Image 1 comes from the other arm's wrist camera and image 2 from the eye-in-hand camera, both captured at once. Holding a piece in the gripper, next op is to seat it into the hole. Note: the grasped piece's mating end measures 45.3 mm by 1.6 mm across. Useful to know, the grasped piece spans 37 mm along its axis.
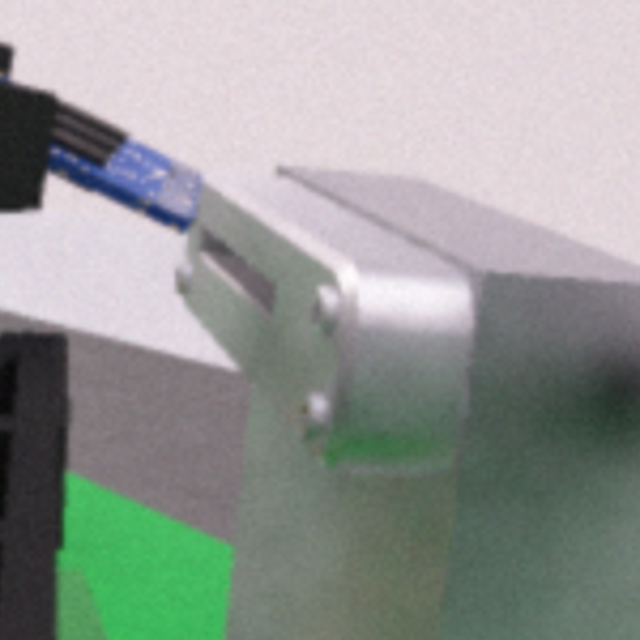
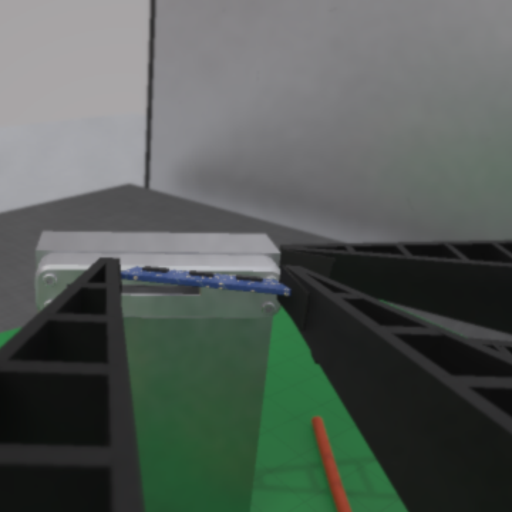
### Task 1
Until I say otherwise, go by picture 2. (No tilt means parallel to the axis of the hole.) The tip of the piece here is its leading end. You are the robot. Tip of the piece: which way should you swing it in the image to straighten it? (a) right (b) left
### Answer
b
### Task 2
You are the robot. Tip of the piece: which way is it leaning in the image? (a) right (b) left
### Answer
a
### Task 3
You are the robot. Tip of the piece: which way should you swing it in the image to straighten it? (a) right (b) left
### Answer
b
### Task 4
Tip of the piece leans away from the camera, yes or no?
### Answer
Yes
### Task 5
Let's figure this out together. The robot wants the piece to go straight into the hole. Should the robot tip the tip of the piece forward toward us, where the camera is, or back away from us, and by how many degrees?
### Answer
Forward toward us, 22.0 degrees.
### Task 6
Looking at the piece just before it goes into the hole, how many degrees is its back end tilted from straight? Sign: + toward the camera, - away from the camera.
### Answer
+22.0°
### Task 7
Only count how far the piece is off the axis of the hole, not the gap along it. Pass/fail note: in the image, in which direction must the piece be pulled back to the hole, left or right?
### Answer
Left
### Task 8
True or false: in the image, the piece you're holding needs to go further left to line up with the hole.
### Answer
True
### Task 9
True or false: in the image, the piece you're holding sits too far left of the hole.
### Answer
False
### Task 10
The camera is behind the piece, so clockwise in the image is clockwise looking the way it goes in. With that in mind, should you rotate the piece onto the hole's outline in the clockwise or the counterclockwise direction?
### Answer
Rotate it in the counterclockwise direction.
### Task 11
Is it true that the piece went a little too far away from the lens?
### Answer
No
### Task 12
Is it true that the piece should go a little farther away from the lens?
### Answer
Yes
